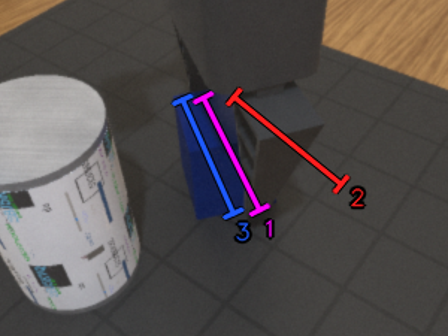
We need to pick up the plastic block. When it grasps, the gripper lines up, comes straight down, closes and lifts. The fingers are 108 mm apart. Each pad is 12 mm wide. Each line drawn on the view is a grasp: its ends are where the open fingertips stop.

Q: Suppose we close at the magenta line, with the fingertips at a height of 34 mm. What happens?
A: It's held firmly, and lifts cleanly.
